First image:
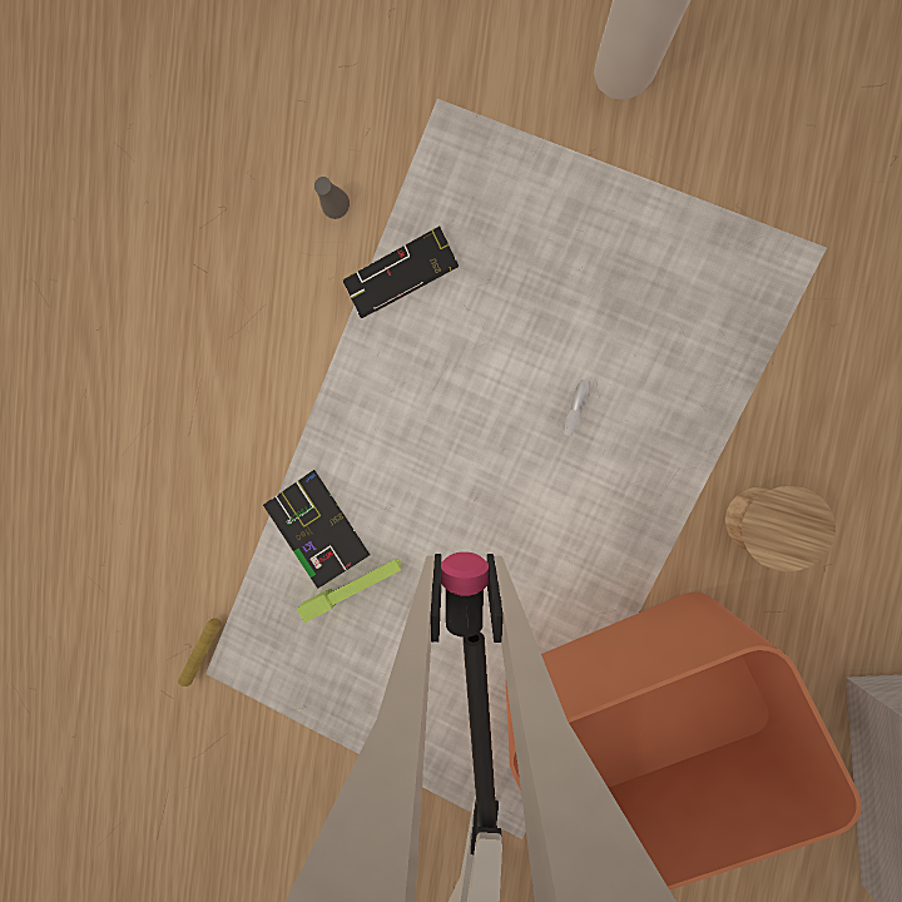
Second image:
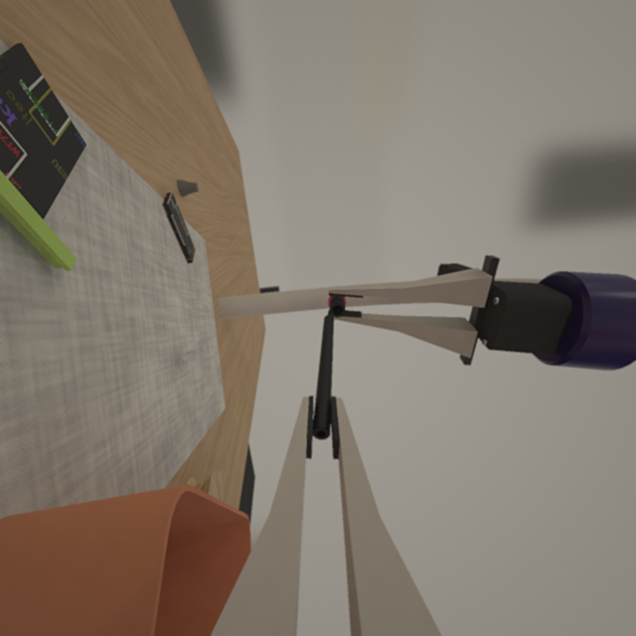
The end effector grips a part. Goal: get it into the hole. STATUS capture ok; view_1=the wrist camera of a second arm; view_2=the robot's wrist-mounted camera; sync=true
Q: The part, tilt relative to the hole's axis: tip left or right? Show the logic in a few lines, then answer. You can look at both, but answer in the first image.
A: Tip at (473, 638)
50 mm back along its center line: (481, 743)
If it were straight, that would be at (472, 747)
The difference has a component of 9.4 px right
At about 2.52 px/mm, that's 9.4 / 2.52 = 3.7 mm
Its tail end leans asin(3.7 / 50) = 4° that way, so its tip points left
So: Left
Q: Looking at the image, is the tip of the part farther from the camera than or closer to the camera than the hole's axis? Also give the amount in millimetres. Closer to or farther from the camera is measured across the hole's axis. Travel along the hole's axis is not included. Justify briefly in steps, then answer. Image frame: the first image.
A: The first image: tip at (473, 638), hole at (464, 624)
The second image: tip at (329, 319), hole at (337, 310)
Let g be the gap along the axis, d the offset away from the first image's camera, and s the offset to the right in the first image
s ≈ 3.3 mm
In the first image it looks 4.5 mm out along the axis: 0.8 g - 0.6 d + 0.01 s = 4.5
In the second image it looks -7.3 mm across the axis (right is positive): -1.0 d - 0.08 s = -7.3
Solving: g = 10.9 mm, d = 7.0 mm
So: Farther, 7.0 mm
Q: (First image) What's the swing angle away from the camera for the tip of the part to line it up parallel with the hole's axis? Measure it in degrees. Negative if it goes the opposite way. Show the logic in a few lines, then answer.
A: Tip at (473, 638)
50 mm back along its center line: (481, 743)
If it were straight, that would be at (472, 747)
The difference has a component of 4.0 px farther from the camera
At about 2.39 px/mm, that's 4.0 / 2.39 = 1.7 mm
Its tail end leans asin(1.7 / 50) = 2° that way, so its tip points closer to the camera
So: 2
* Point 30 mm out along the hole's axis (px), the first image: (463, 696)
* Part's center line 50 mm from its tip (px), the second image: (326, 356)
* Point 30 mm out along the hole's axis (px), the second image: (338, 325)
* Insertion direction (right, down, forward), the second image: [0.03, -0.39, 0.92]
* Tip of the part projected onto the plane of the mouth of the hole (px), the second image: (329, 314)
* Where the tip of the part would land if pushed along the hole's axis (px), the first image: (473, 611)
